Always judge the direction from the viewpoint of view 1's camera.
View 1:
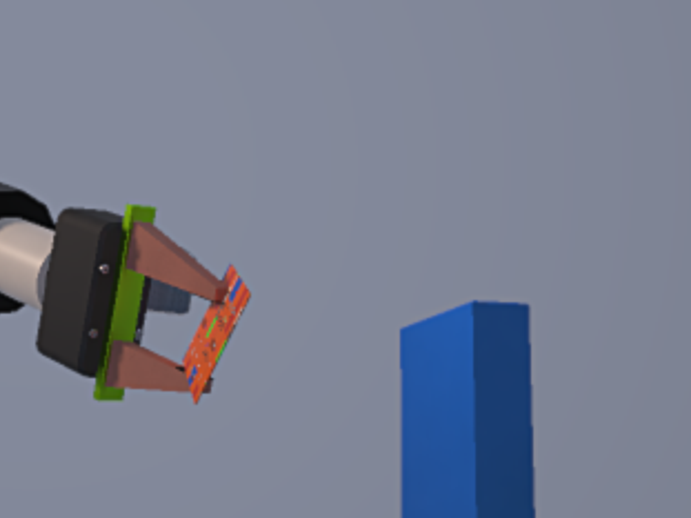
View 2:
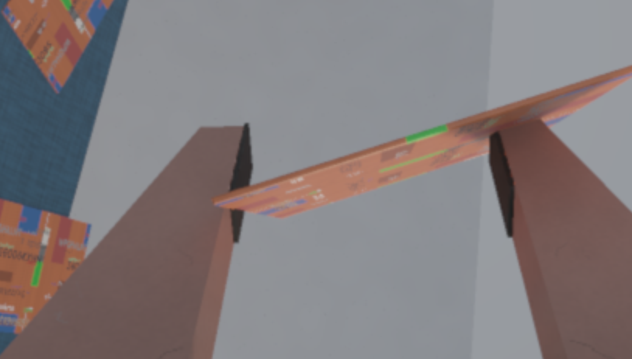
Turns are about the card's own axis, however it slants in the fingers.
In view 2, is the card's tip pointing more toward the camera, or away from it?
away
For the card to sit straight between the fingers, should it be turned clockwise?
no
